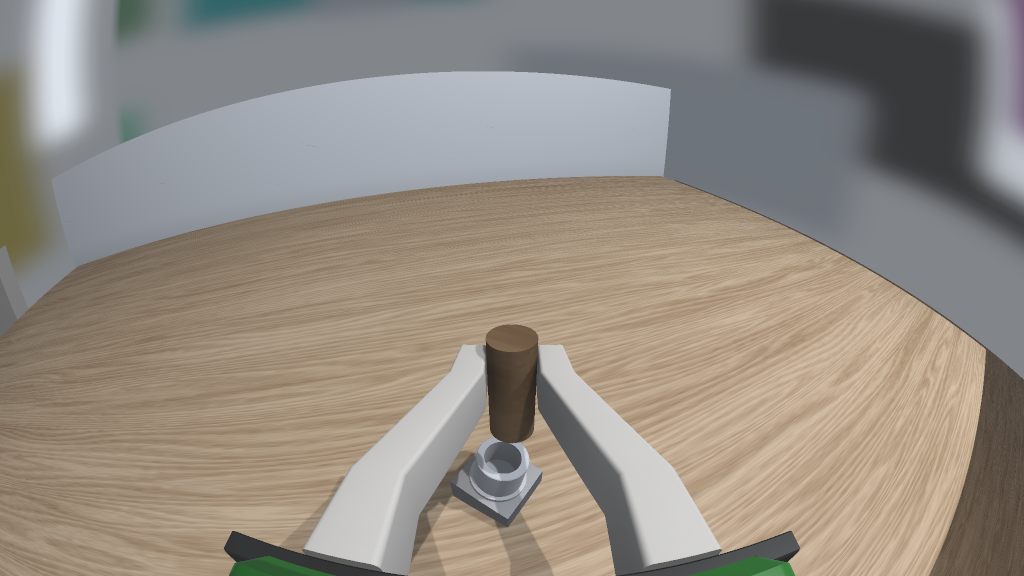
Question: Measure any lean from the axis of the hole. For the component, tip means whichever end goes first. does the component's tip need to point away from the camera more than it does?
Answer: yes

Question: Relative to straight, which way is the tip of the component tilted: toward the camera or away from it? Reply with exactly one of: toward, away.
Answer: toward

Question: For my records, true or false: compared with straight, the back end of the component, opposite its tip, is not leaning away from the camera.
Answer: False

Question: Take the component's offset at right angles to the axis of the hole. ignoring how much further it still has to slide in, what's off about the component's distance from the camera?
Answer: it's too close

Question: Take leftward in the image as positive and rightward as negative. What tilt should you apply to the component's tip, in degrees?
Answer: 10°
